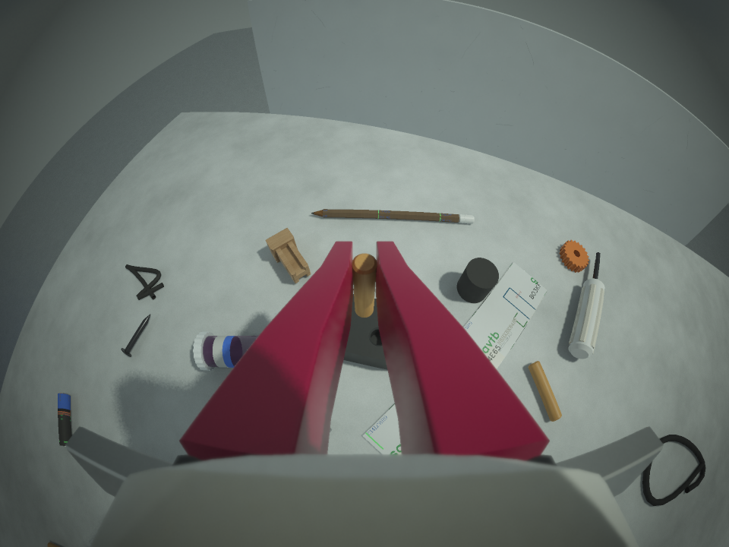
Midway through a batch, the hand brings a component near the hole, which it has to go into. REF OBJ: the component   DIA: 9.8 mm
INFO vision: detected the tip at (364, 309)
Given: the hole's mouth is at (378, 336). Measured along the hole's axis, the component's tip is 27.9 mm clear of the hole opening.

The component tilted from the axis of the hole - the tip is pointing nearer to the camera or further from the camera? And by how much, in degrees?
0°

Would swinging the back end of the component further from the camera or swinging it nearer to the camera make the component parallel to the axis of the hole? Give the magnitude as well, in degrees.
0°

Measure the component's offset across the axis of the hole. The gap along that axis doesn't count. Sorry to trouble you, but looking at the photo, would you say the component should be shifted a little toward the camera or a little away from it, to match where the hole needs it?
toward

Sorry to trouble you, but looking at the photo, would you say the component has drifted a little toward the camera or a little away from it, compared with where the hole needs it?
away

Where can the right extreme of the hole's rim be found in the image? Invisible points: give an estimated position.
(387, 337)

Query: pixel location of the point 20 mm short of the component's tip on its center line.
(364, 293)

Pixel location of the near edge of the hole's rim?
(378, 344)

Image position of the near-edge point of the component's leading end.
(363, 316)

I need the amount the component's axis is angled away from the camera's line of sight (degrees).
23

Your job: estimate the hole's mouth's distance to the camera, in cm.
18.1 cm

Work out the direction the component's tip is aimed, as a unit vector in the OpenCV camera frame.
[0.00, 0.49, 0.87]

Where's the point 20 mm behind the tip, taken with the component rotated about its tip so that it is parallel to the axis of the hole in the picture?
(364, 293)

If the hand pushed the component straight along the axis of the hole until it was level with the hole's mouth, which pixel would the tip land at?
(364, 326)
